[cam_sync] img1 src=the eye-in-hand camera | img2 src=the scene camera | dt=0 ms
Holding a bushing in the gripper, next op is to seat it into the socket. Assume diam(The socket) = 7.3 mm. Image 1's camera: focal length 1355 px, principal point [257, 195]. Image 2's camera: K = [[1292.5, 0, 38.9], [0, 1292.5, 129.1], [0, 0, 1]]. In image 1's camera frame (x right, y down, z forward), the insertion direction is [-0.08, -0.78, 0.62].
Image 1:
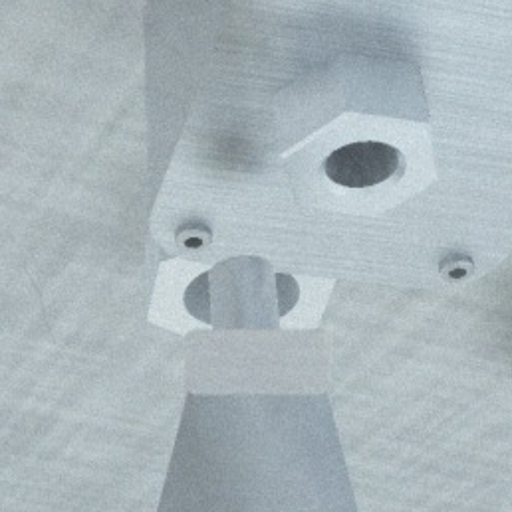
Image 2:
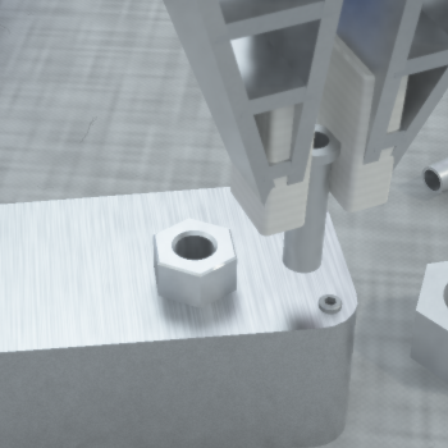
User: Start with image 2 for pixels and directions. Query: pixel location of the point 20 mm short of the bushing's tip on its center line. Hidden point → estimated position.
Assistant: [310, 172]

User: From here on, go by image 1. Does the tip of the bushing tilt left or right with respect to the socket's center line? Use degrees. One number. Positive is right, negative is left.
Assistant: 0

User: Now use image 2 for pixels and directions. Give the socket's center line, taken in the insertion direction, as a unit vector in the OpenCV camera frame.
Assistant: [0.07, 0.82, 0.57]

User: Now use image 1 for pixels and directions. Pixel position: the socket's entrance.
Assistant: [362, 169]

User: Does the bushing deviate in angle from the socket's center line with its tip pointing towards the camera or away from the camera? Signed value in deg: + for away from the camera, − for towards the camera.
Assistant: -2

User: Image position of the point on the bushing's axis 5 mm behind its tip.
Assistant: [244, 313]

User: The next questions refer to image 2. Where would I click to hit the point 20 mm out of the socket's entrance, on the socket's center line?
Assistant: [193, 159]

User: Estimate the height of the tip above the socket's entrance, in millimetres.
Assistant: 0.3 mm

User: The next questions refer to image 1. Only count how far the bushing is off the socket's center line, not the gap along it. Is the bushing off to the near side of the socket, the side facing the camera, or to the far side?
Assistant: far

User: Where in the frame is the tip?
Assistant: [241, 273]

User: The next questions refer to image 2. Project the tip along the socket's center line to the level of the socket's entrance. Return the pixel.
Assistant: [301, 261]

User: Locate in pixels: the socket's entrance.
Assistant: [194, 245]

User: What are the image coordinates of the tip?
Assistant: [301, 260]

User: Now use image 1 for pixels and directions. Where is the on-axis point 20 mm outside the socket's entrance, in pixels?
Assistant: [390, 342]

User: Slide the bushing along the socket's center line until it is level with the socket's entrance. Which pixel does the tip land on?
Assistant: [241, 271]
